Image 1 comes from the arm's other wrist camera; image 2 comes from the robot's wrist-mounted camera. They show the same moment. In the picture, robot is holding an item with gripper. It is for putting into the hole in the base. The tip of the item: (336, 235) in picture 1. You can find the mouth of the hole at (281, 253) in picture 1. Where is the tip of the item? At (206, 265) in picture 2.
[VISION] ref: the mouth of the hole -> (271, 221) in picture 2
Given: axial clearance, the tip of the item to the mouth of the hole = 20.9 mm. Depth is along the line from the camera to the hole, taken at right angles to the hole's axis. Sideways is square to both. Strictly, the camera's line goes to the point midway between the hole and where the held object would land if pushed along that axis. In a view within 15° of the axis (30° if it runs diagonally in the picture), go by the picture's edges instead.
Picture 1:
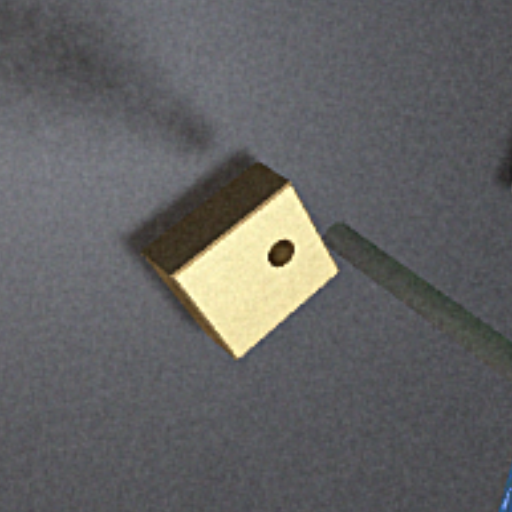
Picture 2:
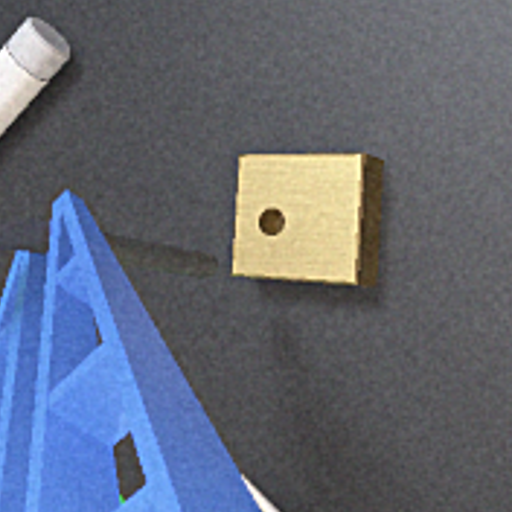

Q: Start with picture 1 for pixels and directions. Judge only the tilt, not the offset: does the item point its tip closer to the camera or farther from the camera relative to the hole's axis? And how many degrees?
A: 1 degree closer

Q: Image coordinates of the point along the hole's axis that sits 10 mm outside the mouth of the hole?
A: (306, 270)

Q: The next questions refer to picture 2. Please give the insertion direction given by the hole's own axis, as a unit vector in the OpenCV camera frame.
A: [0.61, 0.11, 0.78]

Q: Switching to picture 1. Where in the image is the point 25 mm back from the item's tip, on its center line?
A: (409, 288)

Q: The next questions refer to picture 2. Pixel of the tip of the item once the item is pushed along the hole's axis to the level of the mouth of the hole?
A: (245, 269)

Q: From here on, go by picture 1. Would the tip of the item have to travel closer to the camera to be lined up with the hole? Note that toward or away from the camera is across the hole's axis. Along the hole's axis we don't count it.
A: no

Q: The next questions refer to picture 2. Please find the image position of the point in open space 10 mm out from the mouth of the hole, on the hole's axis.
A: (254, 218)

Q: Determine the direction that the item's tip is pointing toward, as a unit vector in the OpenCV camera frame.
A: [0.59, 0.13, 0.79]

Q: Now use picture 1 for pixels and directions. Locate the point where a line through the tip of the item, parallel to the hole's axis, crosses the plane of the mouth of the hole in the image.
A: (281, 198)

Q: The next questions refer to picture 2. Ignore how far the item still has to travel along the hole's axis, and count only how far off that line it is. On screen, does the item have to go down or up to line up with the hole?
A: Up

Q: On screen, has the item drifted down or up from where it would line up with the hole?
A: Down

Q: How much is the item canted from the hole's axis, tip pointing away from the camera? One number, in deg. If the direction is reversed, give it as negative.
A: 1
